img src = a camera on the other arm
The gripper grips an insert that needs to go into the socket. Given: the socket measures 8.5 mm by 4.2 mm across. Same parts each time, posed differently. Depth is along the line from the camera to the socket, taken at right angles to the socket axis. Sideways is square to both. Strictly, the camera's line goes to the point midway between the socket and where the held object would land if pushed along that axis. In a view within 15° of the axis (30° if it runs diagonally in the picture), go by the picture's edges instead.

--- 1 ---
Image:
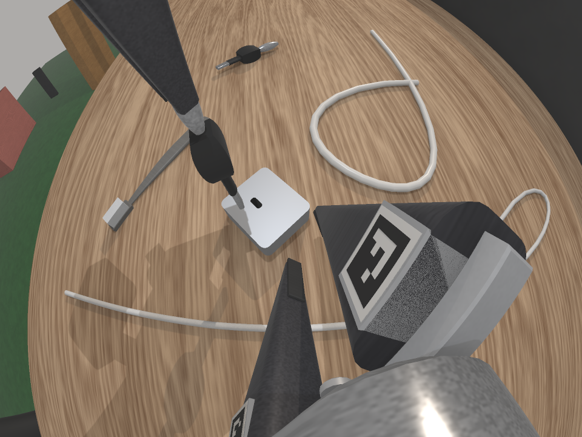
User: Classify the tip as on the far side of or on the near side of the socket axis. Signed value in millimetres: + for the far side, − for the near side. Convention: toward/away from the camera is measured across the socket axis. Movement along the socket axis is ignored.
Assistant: -3.5

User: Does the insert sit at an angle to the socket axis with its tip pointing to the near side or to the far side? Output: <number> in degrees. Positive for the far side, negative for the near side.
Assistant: -10.9

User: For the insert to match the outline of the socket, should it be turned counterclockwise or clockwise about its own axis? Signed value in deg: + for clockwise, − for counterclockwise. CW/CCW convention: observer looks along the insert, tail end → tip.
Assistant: -23.6

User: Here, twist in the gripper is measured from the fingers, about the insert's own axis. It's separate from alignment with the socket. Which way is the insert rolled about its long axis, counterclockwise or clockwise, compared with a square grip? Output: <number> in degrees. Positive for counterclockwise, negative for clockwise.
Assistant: -23.6

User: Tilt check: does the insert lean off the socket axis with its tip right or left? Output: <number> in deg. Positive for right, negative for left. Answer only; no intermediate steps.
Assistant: 4.5

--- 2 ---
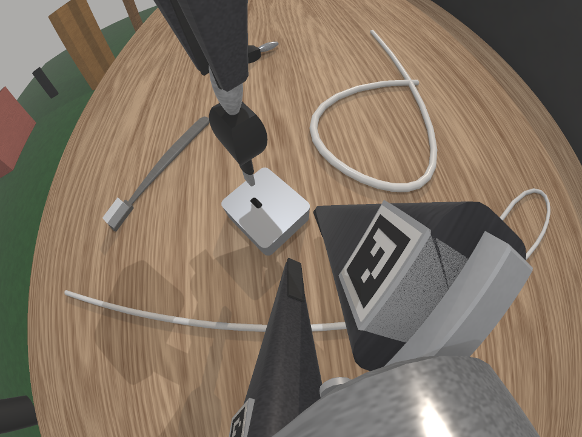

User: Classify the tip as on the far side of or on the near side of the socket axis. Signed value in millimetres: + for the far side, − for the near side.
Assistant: 1.9

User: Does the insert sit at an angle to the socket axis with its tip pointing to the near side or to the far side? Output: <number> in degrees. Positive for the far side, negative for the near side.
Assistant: 4.4

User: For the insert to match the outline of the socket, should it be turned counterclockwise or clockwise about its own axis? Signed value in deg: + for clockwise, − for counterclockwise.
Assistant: -5.8

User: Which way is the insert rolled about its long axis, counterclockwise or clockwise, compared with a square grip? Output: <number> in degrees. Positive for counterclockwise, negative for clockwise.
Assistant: -0.8

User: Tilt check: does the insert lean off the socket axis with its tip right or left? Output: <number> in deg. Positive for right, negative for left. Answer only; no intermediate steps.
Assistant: -1.9

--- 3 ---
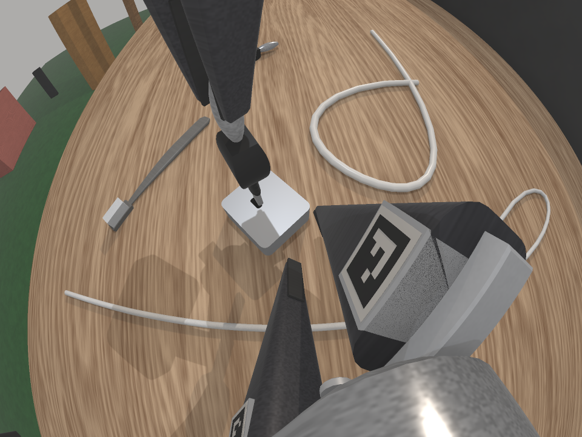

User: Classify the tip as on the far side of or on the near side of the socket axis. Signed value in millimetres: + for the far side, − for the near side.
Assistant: -6.0

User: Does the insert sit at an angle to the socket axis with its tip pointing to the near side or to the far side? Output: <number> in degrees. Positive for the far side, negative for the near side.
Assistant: 1.9

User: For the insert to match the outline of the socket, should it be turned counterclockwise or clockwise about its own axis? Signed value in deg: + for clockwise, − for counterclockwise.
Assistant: -13.4

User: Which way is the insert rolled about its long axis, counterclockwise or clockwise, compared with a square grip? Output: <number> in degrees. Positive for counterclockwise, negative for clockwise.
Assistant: -13.5

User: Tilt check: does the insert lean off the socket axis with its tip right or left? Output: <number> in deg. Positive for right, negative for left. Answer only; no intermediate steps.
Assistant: 1.2

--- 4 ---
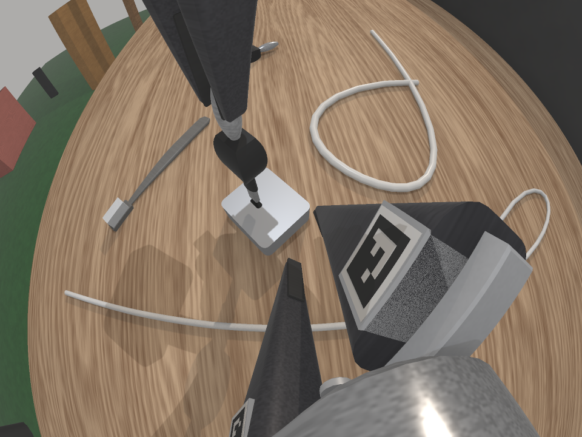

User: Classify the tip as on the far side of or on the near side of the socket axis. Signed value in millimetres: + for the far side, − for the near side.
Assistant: 0.0

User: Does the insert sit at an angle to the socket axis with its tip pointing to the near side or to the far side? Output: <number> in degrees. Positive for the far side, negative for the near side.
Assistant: 0.0

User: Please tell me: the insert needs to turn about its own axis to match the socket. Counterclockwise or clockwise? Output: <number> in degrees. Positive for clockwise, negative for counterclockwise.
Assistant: 0.0

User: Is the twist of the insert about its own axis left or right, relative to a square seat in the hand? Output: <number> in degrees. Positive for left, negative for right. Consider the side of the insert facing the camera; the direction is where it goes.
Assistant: 0.0

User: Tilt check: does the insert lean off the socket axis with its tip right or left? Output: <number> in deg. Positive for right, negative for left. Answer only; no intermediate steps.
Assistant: 0.0
